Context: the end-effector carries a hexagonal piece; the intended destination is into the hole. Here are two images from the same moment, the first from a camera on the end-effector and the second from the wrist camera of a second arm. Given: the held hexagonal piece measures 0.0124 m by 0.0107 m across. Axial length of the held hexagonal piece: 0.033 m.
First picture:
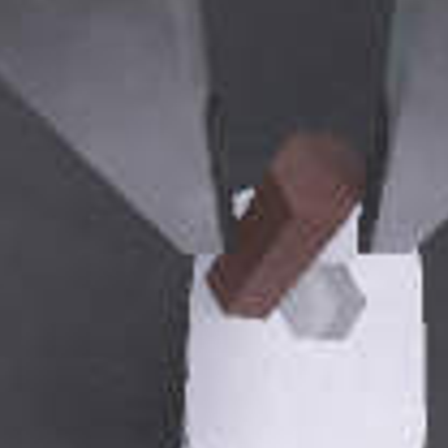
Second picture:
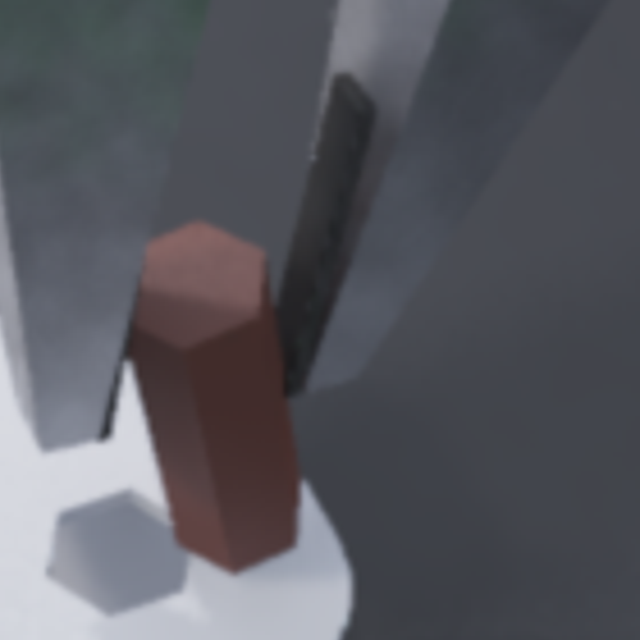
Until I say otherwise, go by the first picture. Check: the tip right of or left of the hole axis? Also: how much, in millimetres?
left, 10.8 mm
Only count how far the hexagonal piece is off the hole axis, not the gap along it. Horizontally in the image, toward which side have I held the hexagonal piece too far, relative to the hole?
The left.
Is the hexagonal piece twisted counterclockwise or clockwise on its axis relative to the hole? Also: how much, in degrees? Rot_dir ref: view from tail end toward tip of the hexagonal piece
counterclockwise, 1°
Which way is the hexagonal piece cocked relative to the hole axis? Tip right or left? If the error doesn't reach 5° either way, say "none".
left
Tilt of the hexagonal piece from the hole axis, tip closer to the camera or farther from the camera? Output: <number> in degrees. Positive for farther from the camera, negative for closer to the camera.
-3
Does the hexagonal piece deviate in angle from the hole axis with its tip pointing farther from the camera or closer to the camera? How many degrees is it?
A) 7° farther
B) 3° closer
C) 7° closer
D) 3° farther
B
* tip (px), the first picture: (245, 283)
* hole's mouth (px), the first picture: (319, 299)
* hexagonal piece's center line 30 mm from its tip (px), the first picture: (311, 188)
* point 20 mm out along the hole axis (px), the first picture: (344, 242)
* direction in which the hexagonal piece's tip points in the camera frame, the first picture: [-0.30, 0.33, 0.89]
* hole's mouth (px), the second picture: (120, 551)
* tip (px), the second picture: (239, 516)
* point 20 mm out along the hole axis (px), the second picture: (118, 407)
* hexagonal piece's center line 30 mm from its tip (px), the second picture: (196, 311)
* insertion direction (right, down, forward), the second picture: [0.01, 0.63, 0.78]
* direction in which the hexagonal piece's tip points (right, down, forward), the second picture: [0.16, 0.57, 0.81]
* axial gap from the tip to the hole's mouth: 1.2 mm
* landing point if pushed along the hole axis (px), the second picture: (238, 524)
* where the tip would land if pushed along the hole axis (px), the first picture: (244, 286)
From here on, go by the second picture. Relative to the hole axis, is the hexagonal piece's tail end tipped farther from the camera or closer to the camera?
closer
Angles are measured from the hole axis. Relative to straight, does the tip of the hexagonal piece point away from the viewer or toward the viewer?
away
